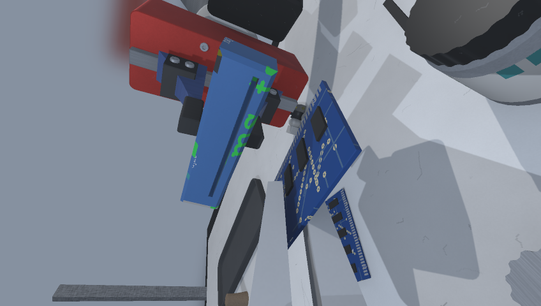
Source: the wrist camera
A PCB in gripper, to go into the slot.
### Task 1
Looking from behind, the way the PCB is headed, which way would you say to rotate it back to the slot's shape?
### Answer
Clockwise.

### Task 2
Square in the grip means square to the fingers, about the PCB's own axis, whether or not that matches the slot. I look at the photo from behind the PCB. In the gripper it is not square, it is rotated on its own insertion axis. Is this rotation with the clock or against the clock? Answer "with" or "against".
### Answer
with

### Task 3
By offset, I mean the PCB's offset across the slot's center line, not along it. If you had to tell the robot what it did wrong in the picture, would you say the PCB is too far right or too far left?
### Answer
I'd say it's too far right.
